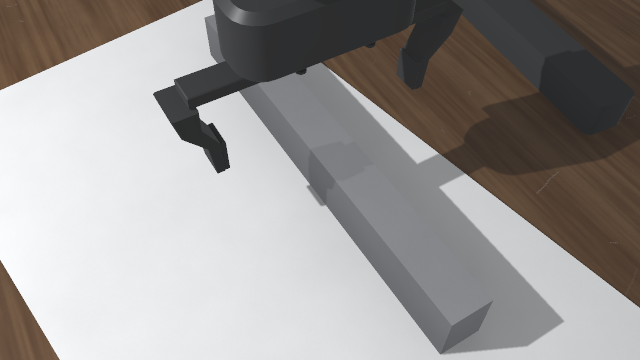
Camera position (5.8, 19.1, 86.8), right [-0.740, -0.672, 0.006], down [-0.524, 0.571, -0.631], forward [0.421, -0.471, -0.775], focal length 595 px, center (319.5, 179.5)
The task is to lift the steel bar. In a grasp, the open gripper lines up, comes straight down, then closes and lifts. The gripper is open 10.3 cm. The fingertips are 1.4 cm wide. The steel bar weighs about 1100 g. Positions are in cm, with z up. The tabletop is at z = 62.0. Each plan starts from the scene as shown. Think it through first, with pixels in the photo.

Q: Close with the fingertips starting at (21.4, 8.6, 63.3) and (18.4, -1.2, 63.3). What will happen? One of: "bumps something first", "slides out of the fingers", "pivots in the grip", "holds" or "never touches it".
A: Open fingertips: (227, 193) and (395, 119)
Their height above the table: 1.3 cm
Way in: clear.
The fingers overlap it by 1.6 cm from their tips.
Width at the pads: 2.1 cm
Once gripped, the pads press on it head-on.
Weight: about 1100 g
Center of mass: (320, 149), 0.0 cm horizontally from the middle of where it's gripped
The pads can hold that.
Answer: holds

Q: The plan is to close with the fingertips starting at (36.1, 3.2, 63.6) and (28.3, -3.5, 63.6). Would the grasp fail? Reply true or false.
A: Open fingertips: (135, 19) and (295, 23)
Their height above the table: 1.6 cm
Way in: clear.
The fingers overlap it by 1.3 cm from their tips.
They only catch its edge, so the first finger pushes it aside.
Answer: true

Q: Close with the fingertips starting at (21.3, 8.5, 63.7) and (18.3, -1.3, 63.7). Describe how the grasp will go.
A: Open fingertips: (229, 188) and (399, 114)
Their height above the table: 1.7 cm
Way in: clear.
The fingers overlap it by 1.2 cm from their tips.
Width at the pads: 2.1 cm
Once gripped, the pads press on it head-on.
Weight: about 1100 g
Center of mass: (320, 149), 0.2 cm horizontally from the middle of where it's gripped
The pads can hold that.
Answer: It's held firmly, and lifts cleanly.

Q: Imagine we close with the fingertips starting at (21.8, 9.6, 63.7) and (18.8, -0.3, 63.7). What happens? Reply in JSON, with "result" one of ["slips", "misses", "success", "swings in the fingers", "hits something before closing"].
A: Open fingertips: (206, 194) and (379, 118)
Their height above the table: 1.7 cm
Way in: clear.
The fingers overlap it by 1.1 cm from their tips.
Width at the pads: 2.1 cm
Once gripped, the pads press on it head-on.
Weight: about 1100 g
Center of mass: (320, 149), 0.1 cm horizontally from the middle of where it's gripped
The pads can hold that.
Answer: {"result": "success"}
